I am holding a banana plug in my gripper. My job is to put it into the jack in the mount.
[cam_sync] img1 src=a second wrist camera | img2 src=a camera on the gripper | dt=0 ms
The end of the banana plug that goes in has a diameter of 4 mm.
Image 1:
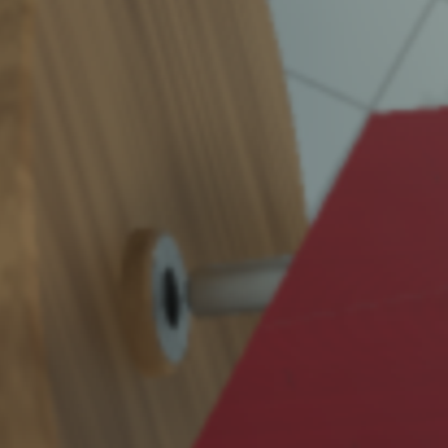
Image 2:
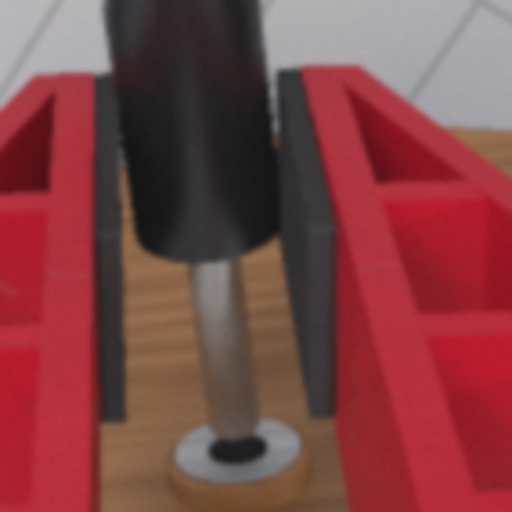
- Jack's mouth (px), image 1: (170, 298)
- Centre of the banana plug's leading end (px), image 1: (191, 293)
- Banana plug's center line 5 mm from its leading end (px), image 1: (251, 286)
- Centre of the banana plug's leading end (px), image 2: (235, 429)
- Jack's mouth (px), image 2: (237, 449)
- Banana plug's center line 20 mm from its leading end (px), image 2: (206, 200)
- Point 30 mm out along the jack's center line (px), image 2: (195, 82)
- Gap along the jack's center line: 2 mm
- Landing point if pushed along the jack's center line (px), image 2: (237, 448)
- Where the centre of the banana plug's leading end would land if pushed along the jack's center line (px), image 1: (171, 296)
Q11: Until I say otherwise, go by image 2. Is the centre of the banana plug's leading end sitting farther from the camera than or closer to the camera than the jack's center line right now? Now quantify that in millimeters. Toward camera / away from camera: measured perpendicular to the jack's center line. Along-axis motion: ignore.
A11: 0 mm
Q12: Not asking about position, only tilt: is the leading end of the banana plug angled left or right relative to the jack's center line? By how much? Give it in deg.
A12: 1 degree right
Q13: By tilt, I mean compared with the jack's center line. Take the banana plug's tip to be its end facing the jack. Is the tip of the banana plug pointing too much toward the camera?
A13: No
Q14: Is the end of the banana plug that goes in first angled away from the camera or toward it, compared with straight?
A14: away
